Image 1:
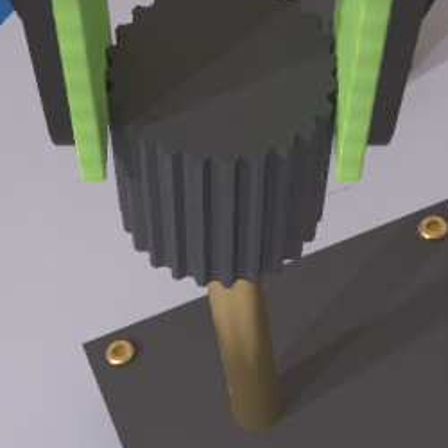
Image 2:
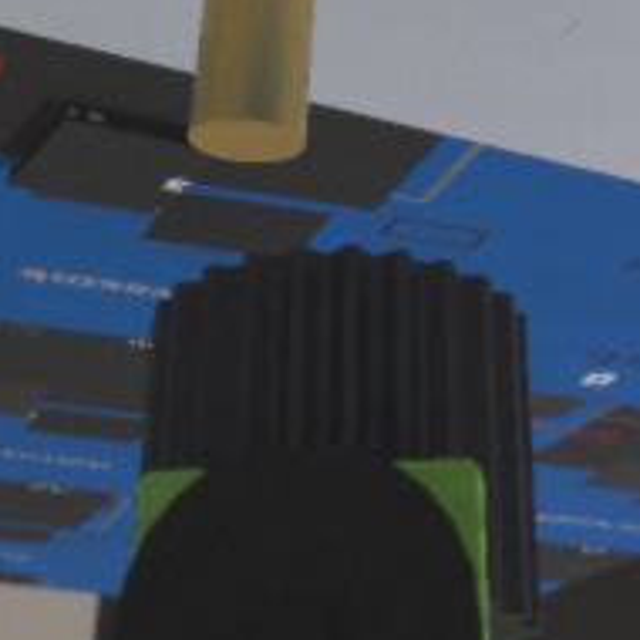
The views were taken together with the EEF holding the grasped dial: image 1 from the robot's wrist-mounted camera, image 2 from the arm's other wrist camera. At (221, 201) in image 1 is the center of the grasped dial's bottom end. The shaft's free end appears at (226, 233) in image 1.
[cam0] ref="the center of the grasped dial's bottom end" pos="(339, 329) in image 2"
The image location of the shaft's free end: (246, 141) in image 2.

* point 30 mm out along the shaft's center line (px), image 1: (188, 18)
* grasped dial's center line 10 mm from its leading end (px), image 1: (221, 134)
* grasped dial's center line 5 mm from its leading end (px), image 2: (338, 408)
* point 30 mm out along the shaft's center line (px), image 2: (201, 628)
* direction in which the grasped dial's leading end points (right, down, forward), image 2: [0.01, -0.79, 0.62]
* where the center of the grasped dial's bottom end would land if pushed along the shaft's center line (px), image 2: (351, 135)
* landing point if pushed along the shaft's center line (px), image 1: (234, 278)
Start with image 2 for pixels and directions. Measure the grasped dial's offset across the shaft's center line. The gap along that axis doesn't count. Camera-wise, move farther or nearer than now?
Farther
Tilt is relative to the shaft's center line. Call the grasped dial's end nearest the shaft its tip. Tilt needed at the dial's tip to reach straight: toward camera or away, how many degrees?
Toward, 8.4°
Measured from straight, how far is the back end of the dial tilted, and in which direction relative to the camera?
8.4°, toward the camera
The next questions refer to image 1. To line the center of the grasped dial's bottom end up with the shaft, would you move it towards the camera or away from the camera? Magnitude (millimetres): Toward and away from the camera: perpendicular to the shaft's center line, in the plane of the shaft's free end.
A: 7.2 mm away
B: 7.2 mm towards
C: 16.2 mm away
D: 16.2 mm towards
A
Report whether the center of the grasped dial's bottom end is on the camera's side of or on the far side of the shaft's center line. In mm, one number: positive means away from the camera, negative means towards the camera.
-7.2
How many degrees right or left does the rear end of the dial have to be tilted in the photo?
7.2° left.
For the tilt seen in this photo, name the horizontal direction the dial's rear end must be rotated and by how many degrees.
Left, 7.2°
